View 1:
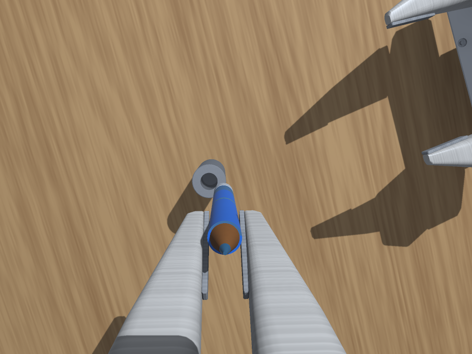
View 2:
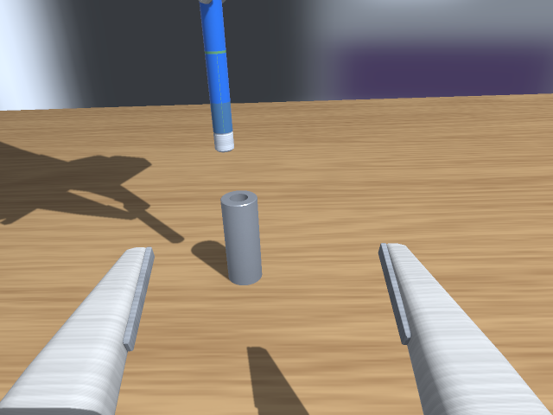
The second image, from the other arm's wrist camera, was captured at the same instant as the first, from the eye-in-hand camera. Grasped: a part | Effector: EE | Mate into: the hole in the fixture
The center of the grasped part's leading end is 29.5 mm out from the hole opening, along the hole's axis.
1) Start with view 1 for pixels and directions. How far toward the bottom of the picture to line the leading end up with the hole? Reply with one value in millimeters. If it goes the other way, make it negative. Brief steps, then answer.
Leading end at [223, 192], hole at [209, 181]
Gap along the axis ≈ 29.5 mm
Pushed straight in, it lands at [223, 184]
Its miss has a component of 3.1 px toward the bottom of the picture
Scale that way ≈ 1.71 px/mm
Offset = 3.1 / 1.71 = 1.8 mm
=> -1.8
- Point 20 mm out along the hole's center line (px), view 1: [207, 186]
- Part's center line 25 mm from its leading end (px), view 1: [223, 200]
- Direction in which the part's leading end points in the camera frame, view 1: [-0.03, -0.11, 0.99]
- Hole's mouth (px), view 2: [238, 197]
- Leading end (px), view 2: [224, 149]
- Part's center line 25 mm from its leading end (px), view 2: [219, 98]
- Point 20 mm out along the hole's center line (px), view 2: [235, 162]
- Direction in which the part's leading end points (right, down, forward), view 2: [0.04, 0.89, 0.44]
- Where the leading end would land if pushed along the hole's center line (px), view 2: [230, 203]
